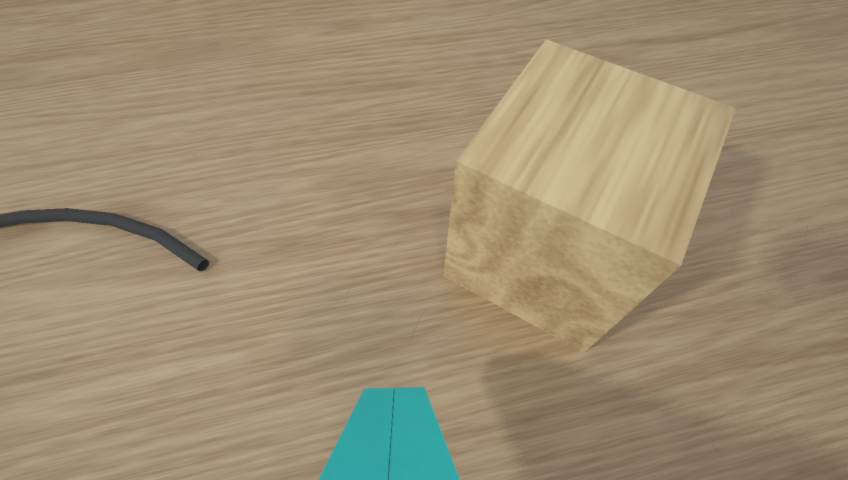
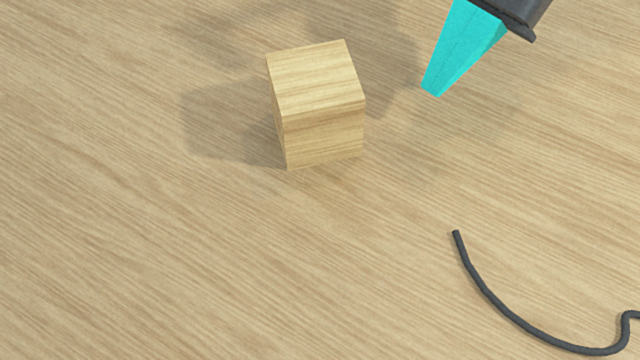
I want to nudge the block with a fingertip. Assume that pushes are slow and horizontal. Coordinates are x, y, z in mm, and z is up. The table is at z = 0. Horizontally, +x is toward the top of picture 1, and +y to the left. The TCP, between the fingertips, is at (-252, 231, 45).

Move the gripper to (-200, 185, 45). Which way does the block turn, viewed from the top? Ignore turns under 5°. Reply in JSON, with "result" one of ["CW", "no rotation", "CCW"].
{"result": "no rotation"}
